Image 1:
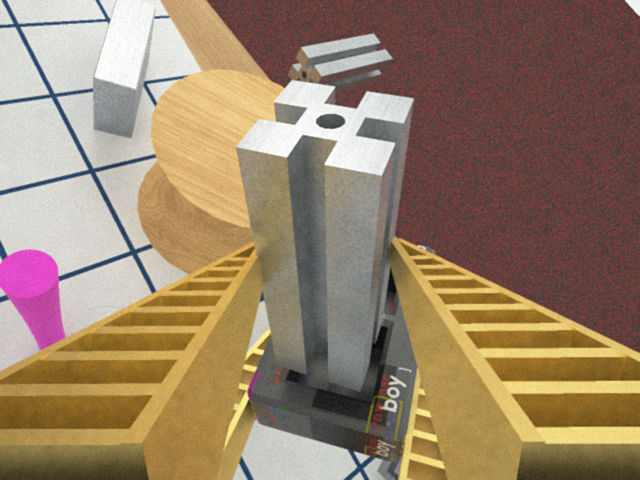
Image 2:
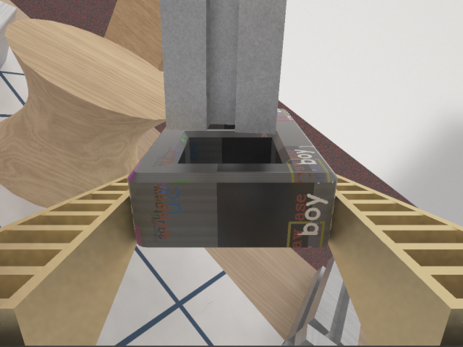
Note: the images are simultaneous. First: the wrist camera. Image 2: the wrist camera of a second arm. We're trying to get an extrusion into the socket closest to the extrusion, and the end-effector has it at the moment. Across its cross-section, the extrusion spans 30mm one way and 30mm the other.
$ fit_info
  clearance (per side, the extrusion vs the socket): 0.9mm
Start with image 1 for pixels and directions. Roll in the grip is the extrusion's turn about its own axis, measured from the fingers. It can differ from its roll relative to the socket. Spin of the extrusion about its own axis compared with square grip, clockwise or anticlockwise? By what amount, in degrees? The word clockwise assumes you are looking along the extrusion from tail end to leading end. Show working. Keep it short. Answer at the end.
Across its leading end, its midline runs from [292, 329] to [372, 353]
Square in the fingers, that would run from [289, 341] to [373, 340]
So it's rolled about 19° clockwise
=> 19 degrees clockwise

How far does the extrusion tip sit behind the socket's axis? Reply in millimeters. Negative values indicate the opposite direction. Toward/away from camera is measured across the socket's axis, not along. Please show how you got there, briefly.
Image 1: leading end at [331, 341], socket at [338, 349]
Image 2: leading end at [224, 119], socket at [230, 144]
Let g be the gap along the axis, d the offset away from image 1's camera, and s the offset to the right in image 1
s ≈ -2.5 mm
In image 1 it looks 3.0 mm out along the axis: 0.51 g + 0.86 d + 0.01 s = 3.0
In image 2 it looks 8.1 mm out along the axis: 0.95 g + 0.29 d + 0.09 s = 8.1
Solving: g = 9.4 mm, d = -2.1 mm
=> -2.1

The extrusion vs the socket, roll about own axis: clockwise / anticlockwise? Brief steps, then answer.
Across its leading end, its midline runs from [292, 329] to [372, 353]
Matched to the socket, that would run from [292, 331] to [372, 351]
So it's rolled about 3° clockwise
=> Clockwise

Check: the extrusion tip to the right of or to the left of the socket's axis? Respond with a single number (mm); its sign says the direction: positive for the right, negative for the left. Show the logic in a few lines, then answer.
Leading end at [331, 341], socket at [338, 349]
Gap along the axis ≈ 9.3 mm
Pushed straight in, it lands at [332, 354]
Its miss has a component of 6.6 px to the left
Scale that way ≈ 2.67 px/mm
Offset = 6.6 / 2.67 = 2.5 mm
=> -2.5

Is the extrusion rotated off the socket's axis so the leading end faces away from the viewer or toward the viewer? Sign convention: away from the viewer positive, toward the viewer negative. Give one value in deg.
0

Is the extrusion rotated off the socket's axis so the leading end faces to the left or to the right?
Left

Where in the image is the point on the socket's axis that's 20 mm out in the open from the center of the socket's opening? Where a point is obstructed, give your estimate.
[337, 319]

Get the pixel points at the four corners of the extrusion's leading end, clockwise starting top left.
[307, 298], [382, 319], [360, 391], [276, 364]

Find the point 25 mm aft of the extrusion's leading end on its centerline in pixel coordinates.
[331, 299]

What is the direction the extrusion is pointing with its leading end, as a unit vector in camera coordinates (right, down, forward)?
[0.02, 0.69, 0.72]

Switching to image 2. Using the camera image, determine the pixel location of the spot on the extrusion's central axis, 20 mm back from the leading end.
[226, 51]

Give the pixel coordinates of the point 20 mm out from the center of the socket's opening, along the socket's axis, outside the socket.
[230, 83]

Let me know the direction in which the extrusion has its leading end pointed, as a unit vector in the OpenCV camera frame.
[-0.03, 0.92, 0.39]

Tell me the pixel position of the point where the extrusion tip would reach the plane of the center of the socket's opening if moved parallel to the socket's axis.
[224, 147]

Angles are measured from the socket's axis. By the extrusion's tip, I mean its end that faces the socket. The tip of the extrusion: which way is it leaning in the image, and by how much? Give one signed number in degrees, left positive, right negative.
2°

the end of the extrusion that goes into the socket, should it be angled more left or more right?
right
